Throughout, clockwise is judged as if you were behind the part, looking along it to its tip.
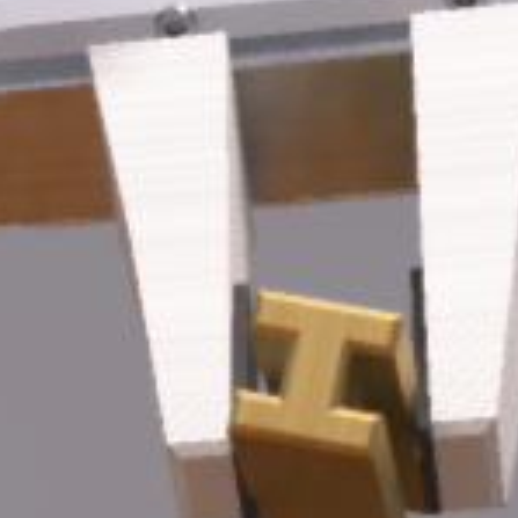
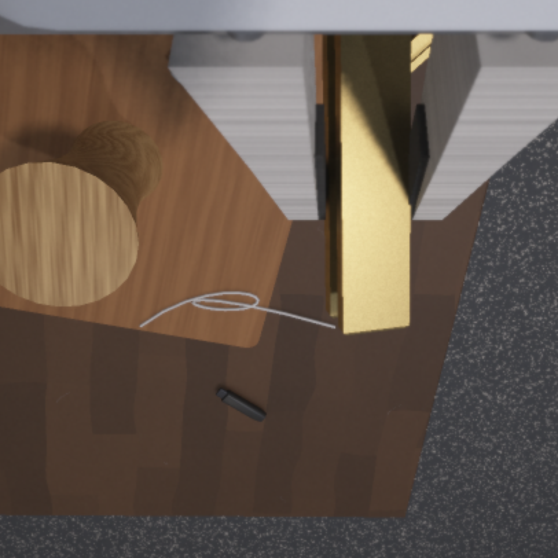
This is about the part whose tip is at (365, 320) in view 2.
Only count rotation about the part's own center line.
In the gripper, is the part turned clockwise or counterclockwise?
Counterclockwise

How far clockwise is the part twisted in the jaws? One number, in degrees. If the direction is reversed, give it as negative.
-16

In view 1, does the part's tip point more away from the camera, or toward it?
Toward
